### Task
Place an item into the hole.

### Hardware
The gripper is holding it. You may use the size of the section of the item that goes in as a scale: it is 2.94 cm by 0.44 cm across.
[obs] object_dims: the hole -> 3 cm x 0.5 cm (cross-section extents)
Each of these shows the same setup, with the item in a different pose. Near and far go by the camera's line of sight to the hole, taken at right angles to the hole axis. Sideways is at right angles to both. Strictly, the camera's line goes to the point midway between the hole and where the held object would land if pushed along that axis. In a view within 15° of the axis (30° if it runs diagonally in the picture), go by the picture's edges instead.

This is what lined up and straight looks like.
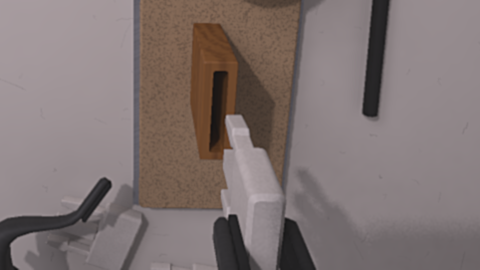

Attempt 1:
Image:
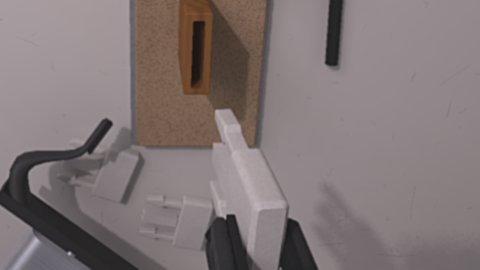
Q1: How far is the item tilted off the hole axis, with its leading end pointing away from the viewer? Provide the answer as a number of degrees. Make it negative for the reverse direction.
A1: -4

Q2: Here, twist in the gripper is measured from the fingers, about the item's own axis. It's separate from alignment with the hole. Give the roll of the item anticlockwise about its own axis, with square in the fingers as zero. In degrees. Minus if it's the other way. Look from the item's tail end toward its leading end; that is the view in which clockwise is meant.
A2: 0

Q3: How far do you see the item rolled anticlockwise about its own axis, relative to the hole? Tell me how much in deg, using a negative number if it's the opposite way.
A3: 0
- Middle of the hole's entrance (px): [197, 55]
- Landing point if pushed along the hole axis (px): [197, 55]
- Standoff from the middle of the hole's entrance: 66 mm

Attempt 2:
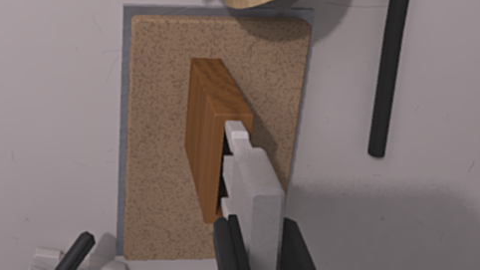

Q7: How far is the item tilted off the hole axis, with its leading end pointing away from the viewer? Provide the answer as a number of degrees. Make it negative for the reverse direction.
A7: +6

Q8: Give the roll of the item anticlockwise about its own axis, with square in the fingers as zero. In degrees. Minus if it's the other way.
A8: 0

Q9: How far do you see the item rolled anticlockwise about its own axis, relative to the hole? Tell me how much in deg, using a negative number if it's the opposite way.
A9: +2
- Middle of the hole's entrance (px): [228, 171]
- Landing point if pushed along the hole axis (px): [230, 162]
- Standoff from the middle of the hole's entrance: 1 mm

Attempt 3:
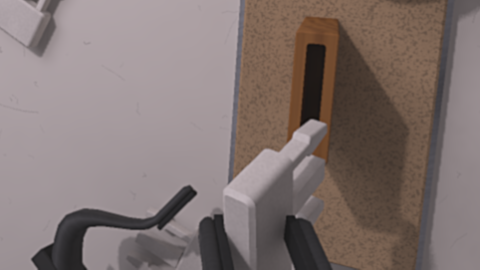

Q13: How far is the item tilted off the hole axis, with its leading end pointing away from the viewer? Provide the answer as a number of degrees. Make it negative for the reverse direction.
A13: -16

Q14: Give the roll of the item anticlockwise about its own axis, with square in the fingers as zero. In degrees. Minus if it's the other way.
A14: +7

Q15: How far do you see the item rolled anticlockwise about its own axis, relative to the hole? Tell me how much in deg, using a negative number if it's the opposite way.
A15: 0
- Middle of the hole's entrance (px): [311, 98]
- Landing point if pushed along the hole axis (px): [317, 156]

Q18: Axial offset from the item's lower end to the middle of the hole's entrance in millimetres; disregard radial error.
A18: Unclear from nearly end-on: roughly 3 to 18 mm. A side view would settle it.

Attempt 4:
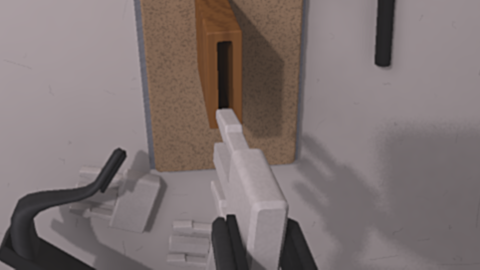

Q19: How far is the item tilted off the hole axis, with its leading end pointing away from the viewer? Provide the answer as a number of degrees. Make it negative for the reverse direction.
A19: 0

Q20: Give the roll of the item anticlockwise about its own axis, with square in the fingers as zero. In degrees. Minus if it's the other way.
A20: 0

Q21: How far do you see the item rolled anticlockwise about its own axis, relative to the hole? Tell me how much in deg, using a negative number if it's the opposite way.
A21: -5
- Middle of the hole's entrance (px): [225, 82]
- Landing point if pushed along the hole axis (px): [209, 97]
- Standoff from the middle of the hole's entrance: 27 mm

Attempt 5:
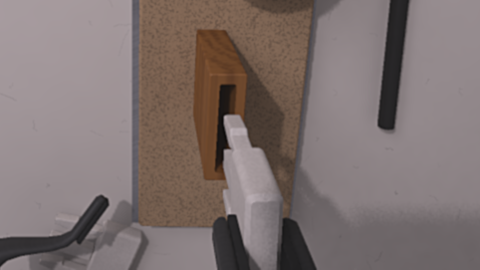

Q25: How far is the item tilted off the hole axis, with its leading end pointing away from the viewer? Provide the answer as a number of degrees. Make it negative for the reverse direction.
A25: 0

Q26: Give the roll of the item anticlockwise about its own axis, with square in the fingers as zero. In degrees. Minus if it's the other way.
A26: +3

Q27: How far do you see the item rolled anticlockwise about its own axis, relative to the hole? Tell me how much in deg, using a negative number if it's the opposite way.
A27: +3
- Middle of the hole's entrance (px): [225, 129]
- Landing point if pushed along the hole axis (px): [225, 135]
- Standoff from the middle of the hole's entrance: 12 mm

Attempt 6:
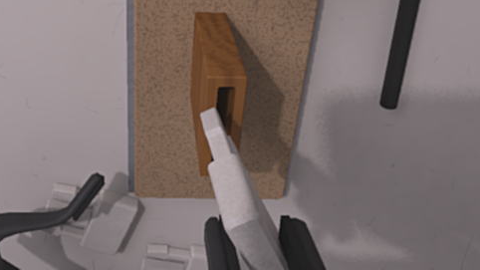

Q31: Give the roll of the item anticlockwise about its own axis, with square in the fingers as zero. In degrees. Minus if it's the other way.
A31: +27

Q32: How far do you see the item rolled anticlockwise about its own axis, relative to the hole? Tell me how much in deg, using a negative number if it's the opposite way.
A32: +27
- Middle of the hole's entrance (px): [222, 130]
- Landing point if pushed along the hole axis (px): [222, 129]
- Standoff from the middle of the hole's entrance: 6 mm

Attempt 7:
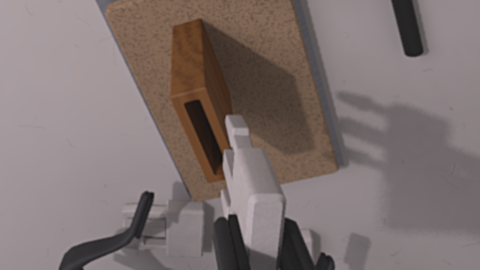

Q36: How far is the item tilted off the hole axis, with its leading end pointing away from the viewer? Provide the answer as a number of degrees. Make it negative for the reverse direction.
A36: +11

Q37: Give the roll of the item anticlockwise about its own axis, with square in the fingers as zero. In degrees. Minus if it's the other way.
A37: 0

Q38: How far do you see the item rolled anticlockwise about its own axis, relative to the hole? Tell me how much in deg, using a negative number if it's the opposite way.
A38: -21
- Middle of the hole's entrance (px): [207, 139]
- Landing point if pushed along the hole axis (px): [228, 135]
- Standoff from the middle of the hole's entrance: 9 mm
